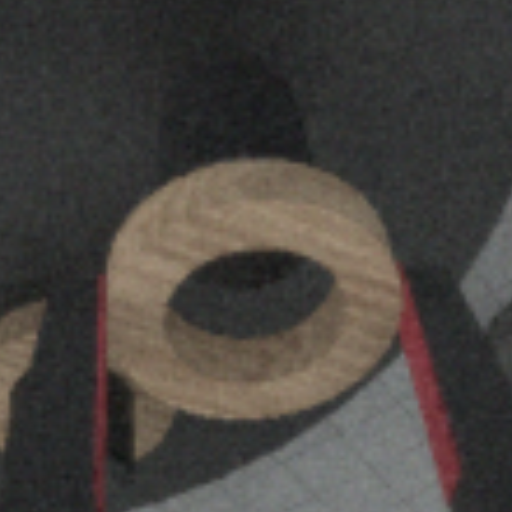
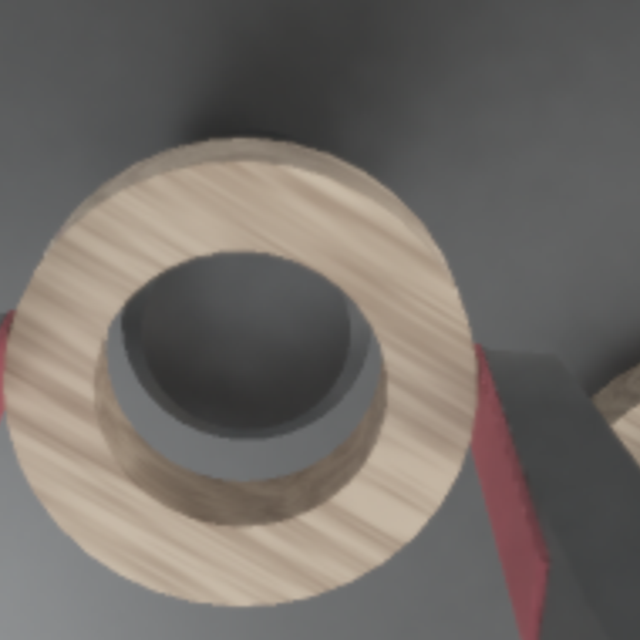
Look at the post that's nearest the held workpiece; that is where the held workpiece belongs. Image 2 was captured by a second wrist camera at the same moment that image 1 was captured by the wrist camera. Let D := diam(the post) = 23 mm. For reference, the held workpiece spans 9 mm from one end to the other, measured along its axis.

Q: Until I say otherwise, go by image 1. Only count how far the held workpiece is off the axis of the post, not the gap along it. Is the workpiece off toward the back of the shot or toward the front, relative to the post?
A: Toward the back
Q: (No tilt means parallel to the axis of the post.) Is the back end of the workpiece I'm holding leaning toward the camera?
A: No.
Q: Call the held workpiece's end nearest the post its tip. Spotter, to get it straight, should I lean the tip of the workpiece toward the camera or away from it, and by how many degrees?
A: Away from the camera, 2°
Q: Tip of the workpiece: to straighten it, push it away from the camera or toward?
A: Away
